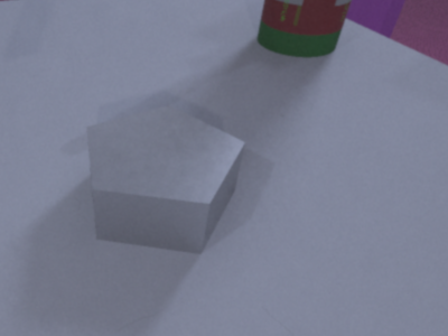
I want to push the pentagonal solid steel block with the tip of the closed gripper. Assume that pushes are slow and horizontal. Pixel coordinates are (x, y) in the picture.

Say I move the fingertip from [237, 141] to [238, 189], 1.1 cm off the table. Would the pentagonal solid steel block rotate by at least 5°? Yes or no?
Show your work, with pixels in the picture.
In the picture, it goes mostly down.
The center of mass is at [158, 174].
The push's line passes right of the center of mass.
Pushing down, right of the center of mass, turns it clockwise.
Answer: Yes
